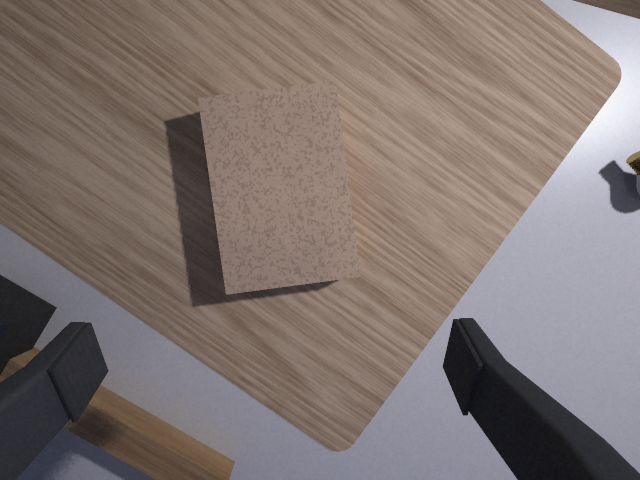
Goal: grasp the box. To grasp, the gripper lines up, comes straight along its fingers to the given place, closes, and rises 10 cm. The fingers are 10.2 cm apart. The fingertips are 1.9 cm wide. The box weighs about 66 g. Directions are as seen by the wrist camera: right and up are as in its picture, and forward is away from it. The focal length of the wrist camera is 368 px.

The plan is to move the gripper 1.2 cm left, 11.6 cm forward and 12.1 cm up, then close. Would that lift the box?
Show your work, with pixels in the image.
Open fingertips: (194, 92) and (362, 93)
Their height above the table: 3.1 cm
Way in: clear.
Between the pads: nothing. They close 0.3 cm short of it.
Answer: No.

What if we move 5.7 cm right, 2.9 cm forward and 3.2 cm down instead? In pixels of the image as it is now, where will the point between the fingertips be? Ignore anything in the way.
(437, 409)

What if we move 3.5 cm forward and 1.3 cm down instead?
(286, 353)

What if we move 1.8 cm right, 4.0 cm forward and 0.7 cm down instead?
(333, 333)

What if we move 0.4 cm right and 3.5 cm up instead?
(290, 227)

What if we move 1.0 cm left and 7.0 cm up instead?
(243, 108)

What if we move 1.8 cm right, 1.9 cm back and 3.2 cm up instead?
(341, 237)

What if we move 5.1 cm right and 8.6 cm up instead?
(448, 54)
